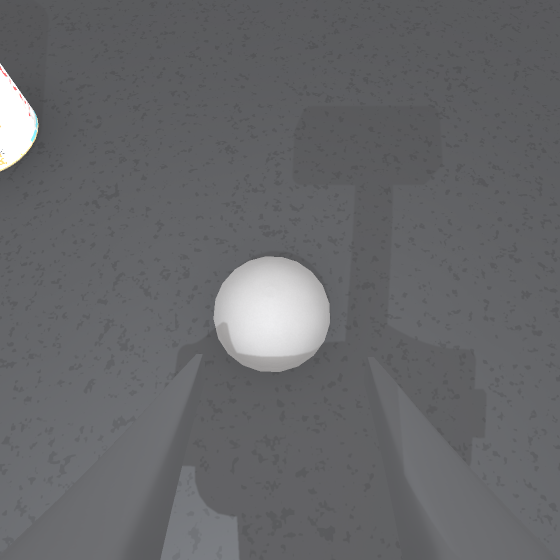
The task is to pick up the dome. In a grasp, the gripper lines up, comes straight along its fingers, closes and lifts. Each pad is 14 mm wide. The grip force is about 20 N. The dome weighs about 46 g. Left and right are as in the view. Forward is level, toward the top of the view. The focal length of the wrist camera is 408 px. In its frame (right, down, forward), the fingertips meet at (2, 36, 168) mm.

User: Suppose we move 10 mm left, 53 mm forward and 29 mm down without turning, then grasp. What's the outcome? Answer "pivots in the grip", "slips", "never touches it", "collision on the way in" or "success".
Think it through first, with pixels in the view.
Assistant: Open fingertips: (203, 277) and (327, 279)
Their height above the table: 25 mm
Way in: clear.
The fingers overlap it by 20 mm from their tips.
They meet a corner or a slope.
That's too steep for friction to hold.
Answer: slips

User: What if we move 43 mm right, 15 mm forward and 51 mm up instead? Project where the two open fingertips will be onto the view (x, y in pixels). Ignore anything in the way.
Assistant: (316, 281) and (527, 284)

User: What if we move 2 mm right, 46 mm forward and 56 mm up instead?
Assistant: (193, 191) and (390, 194)

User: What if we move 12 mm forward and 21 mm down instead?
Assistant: (214, 349) and (354, 352)
